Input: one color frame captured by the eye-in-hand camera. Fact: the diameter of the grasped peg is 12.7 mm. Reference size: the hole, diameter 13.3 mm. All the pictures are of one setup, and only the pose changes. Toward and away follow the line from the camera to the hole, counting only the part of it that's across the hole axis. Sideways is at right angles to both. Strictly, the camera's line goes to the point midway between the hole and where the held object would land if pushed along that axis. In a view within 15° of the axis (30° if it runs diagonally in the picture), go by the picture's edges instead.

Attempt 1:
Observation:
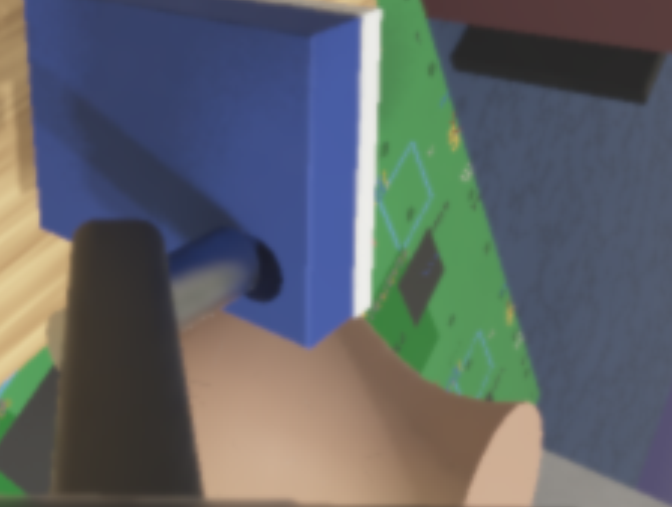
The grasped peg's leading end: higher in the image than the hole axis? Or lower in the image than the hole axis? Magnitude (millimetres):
3.2 mm higher
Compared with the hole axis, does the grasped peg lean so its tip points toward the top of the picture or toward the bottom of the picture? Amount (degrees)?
1° down
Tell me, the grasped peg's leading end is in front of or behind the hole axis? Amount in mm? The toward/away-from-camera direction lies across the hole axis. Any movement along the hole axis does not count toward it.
1.4 mm behind
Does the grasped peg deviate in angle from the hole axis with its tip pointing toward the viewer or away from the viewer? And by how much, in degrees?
1° away
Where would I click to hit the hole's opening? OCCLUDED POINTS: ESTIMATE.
(252, 268)
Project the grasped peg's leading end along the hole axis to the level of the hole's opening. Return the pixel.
(238, 255)
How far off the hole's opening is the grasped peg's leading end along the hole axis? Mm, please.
2.1 mm

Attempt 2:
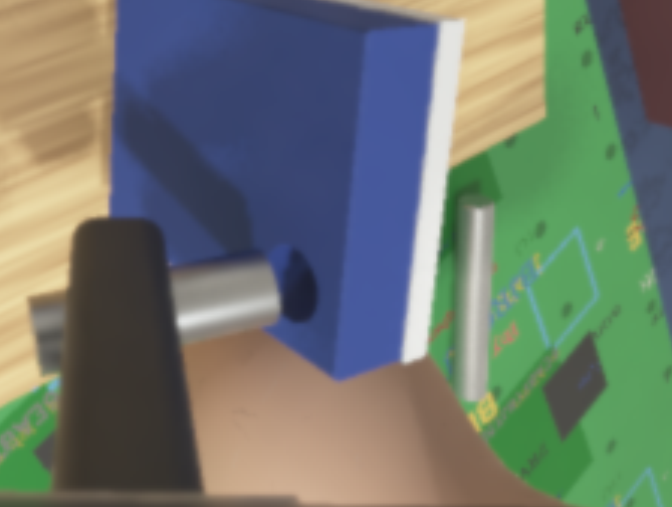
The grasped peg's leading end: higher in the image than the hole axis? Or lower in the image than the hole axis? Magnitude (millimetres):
0.8 mm higher
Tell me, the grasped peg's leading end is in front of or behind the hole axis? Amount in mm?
1.3 mm behind
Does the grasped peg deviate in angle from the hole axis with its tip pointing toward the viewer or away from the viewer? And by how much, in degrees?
19° toward
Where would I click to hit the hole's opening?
(290, 283)
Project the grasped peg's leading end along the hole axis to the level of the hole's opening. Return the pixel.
(284, 280)
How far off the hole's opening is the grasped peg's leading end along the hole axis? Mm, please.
4.5 mm

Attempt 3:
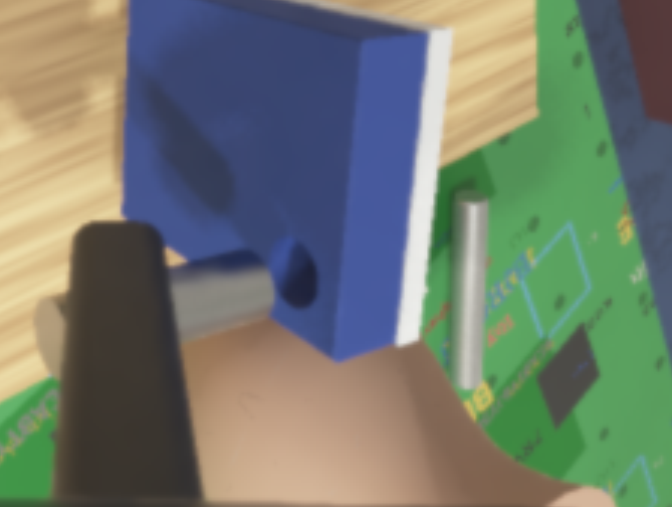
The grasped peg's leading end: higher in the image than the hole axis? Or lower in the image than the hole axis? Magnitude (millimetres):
0.0 mm
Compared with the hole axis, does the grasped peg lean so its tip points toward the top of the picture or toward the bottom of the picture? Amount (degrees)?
0°
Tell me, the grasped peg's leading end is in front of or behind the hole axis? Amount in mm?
0.0 mm
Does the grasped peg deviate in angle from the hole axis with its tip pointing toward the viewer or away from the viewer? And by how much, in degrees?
0°
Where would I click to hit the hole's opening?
(293, 272)
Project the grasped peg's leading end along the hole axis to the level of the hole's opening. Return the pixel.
(293, 272)
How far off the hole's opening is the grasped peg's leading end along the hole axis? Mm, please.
10.0 mm

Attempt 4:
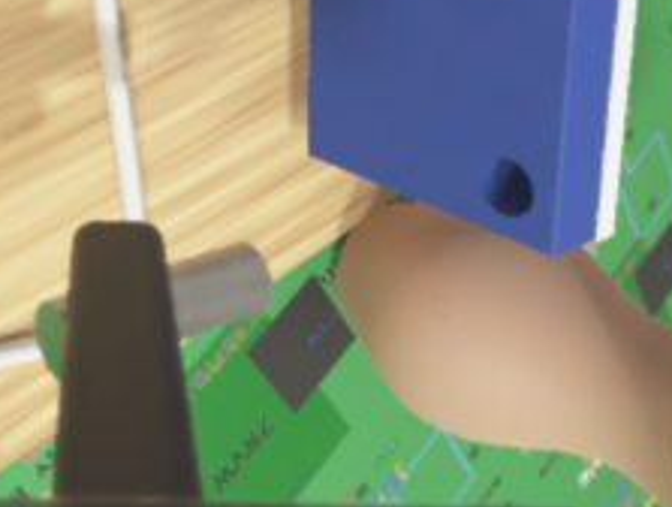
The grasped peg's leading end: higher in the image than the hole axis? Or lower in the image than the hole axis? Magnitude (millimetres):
2.1 mm higher
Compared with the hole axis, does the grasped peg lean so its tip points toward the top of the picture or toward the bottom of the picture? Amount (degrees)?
2° down
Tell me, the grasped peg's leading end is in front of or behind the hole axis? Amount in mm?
0.9 mm behind
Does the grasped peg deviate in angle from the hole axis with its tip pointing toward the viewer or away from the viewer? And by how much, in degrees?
2° away
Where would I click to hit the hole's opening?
(505, 187)
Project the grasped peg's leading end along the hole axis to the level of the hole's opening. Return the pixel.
(498, 179)
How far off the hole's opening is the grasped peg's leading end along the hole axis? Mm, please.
69.9 mm

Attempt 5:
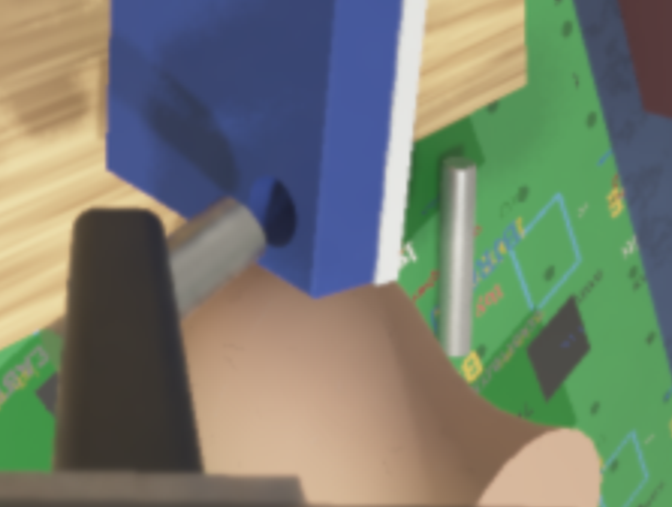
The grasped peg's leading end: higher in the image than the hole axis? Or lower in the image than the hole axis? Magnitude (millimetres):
1.5 mm lower
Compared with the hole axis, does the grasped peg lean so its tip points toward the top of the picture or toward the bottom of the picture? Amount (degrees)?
21° up
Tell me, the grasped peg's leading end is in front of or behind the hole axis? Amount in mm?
0.9 mm in front
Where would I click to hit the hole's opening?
(272, 211)
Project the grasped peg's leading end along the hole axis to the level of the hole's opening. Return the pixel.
(277, 219)
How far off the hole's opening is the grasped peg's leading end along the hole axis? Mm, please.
8.8 mm

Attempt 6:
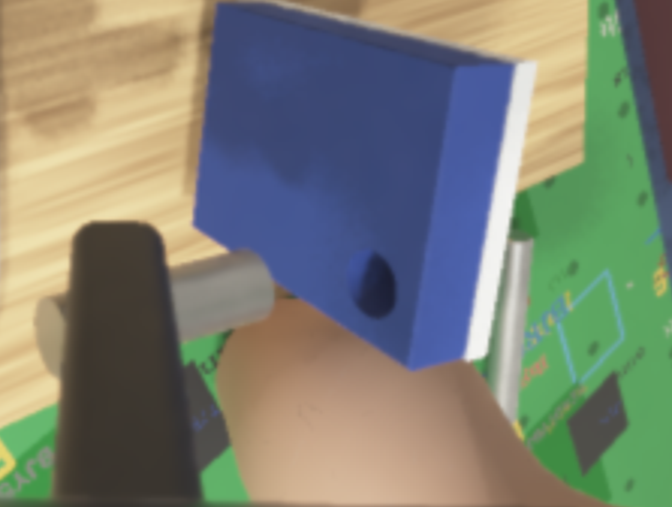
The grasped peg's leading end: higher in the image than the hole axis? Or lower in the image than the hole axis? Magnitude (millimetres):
3.8 mm higher
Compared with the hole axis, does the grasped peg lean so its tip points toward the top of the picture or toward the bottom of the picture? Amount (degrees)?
4° up
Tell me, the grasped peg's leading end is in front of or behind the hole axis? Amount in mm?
1.6 mm in front
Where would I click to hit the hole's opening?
(371, 284)
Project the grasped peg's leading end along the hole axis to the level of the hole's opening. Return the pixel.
(371, 263)
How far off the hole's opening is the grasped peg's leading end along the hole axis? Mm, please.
29.6 mm

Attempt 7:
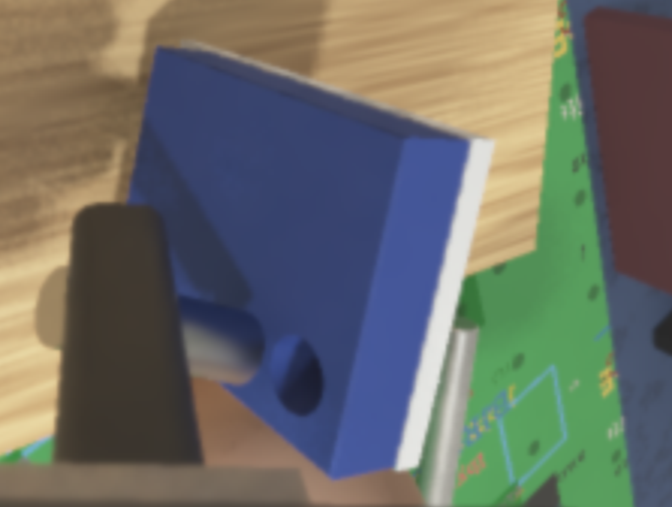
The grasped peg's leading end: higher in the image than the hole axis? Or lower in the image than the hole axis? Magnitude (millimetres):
5.7 mm higher
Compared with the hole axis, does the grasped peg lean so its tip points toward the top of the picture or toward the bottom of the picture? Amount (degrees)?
13° down
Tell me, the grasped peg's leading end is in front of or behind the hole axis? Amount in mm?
8.1 mm behind
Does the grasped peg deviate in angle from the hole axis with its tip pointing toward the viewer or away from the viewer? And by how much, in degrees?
7° away
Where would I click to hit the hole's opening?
(295, 375)
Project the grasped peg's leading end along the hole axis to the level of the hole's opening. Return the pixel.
(260, 344)
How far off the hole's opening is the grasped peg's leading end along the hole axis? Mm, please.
5.0 mm

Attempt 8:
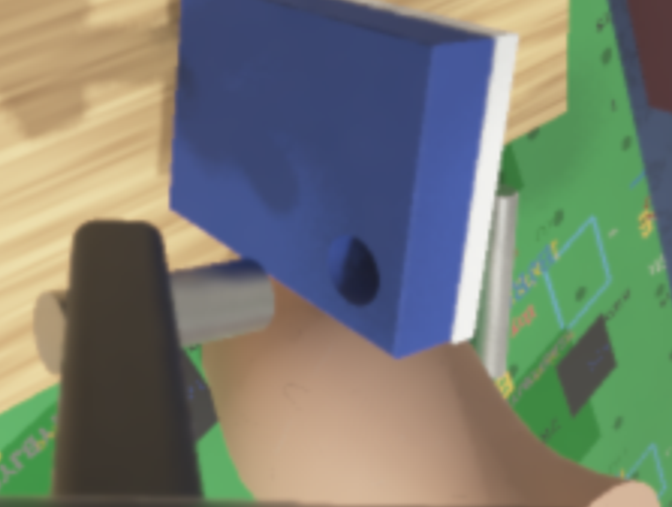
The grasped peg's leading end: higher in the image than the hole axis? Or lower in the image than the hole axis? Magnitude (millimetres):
0.8 mm higher
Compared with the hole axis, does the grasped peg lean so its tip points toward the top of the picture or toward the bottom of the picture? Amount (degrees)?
3° down
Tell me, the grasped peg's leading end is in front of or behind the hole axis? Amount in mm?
2.9 mm behind
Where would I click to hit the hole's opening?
(352, 270)
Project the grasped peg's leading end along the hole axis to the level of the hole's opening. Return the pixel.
(341, 269)
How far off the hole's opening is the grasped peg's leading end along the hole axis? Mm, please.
21.7 mm
